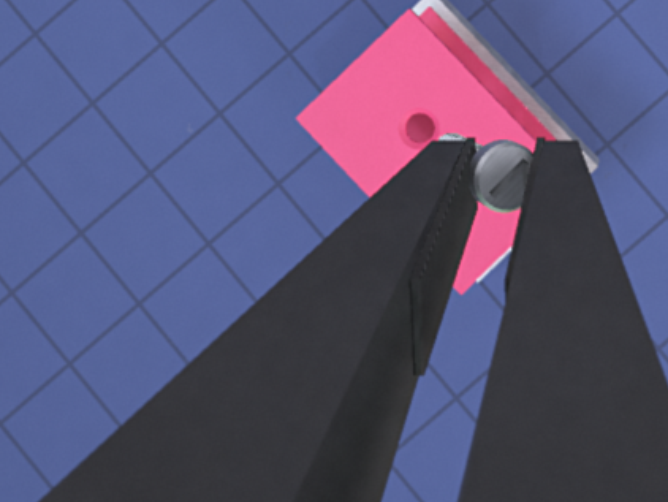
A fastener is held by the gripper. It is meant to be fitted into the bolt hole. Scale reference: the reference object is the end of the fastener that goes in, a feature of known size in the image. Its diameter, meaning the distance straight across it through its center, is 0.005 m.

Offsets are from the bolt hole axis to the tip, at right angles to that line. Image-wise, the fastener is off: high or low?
High
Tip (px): [449, 147]
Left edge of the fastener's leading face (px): [435, 148]
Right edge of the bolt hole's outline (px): [434, 128]
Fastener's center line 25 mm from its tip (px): [503, 175]
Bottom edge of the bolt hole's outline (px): [418, 143]
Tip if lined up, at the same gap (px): [373, 158]
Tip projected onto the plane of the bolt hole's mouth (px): [483, 119]
